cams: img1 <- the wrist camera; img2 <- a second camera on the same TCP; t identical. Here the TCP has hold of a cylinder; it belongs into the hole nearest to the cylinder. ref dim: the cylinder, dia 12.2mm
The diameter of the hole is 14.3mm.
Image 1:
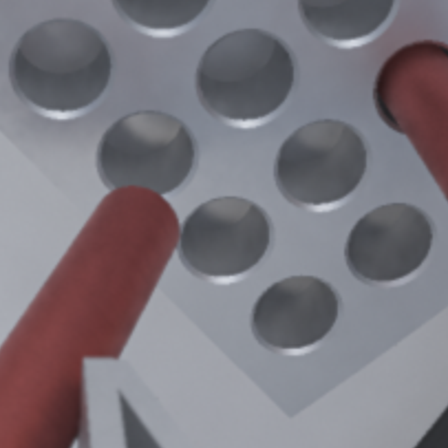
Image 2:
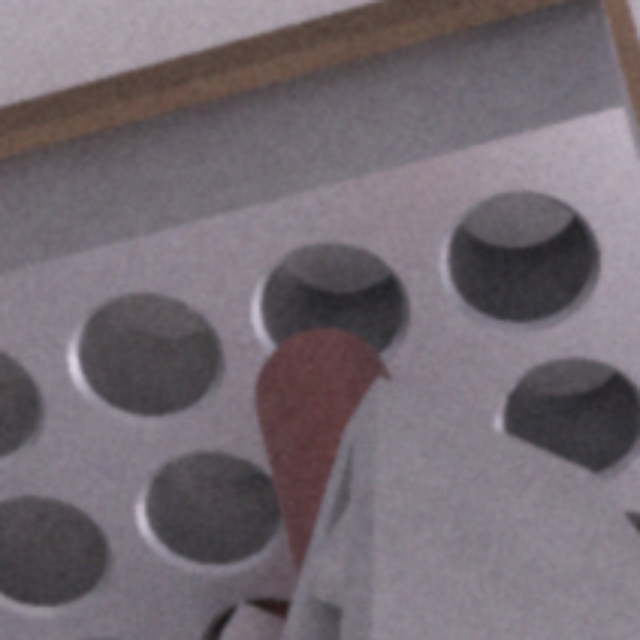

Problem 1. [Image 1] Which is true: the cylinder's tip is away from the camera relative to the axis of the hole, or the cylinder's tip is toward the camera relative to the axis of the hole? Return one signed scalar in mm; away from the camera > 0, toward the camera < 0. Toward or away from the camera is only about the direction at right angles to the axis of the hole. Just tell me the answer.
0.3

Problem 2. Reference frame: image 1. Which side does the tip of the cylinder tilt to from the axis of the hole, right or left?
Right

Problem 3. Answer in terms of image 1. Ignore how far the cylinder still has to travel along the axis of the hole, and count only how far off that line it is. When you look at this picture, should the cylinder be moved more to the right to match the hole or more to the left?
right

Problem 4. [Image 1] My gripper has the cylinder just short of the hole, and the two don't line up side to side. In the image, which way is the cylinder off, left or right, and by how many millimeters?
Left, 3.2 mm

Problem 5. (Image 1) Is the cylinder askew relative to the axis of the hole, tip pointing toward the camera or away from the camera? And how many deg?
Away, 6 degrees

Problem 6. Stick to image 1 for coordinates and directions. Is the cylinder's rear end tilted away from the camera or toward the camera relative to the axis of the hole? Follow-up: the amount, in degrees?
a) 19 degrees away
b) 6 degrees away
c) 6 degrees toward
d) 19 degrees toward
c
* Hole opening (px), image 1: (147, 158)
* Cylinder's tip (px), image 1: (136, 226)
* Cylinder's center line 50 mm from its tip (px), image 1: (12, 432)
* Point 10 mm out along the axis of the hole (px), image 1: (153, 188)
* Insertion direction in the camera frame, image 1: [0.01, -0.41, 0.91]
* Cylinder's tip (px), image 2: (323, 395)
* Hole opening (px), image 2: (331, 312)
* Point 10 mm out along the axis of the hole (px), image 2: (325, 367)
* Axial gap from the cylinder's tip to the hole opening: 19.7 mm
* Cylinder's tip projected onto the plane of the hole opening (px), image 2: (335, 284)
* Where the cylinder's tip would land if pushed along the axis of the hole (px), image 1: (127, 163)
